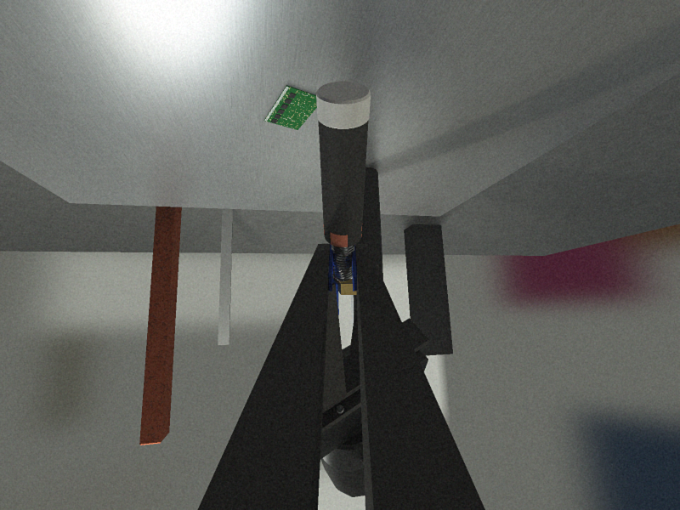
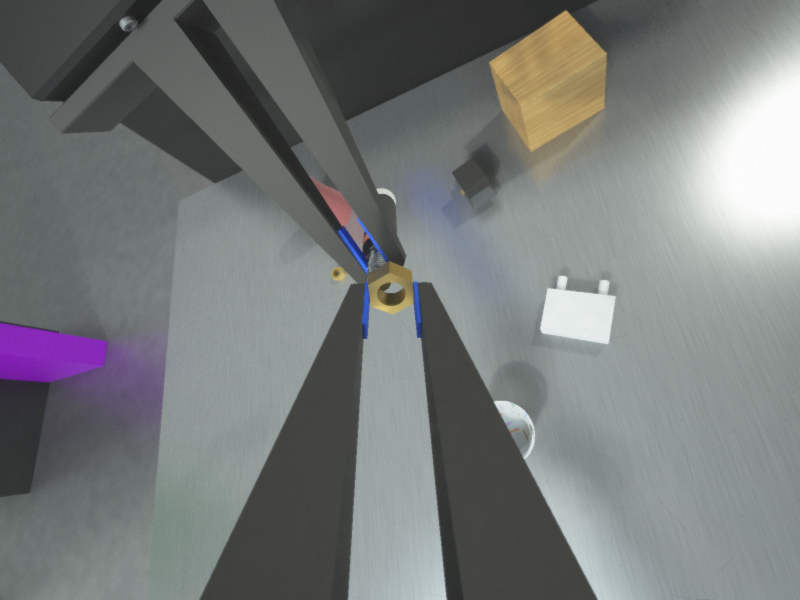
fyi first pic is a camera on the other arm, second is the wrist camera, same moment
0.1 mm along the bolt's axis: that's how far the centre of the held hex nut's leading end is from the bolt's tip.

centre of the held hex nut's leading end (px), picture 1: (350, 270)
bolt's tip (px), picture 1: (342, 273)
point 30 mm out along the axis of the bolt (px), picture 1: (342, 310)
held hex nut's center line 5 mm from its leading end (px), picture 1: (350, 277)
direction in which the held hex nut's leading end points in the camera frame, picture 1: [0.00, -0.69, -0.72]
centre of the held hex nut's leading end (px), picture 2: (391, 281)
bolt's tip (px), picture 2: (379, 282)
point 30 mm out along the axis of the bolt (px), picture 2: (378, 332)
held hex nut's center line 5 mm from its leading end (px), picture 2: (391, 289)
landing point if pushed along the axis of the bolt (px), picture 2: (391, 281)
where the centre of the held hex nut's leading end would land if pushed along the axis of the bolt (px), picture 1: (350, 269)
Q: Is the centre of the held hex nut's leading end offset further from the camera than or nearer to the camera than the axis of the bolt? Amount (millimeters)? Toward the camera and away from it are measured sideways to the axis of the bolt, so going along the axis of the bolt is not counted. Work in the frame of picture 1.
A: 2.4 mm further
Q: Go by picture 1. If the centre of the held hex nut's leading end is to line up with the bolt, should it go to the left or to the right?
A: left
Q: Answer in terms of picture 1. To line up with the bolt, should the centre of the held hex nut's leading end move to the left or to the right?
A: left
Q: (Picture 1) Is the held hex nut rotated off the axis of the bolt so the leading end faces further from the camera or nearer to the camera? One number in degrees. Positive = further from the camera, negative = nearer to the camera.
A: 0
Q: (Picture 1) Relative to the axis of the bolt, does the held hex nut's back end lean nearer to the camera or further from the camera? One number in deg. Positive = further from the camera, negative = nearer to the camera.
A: 0
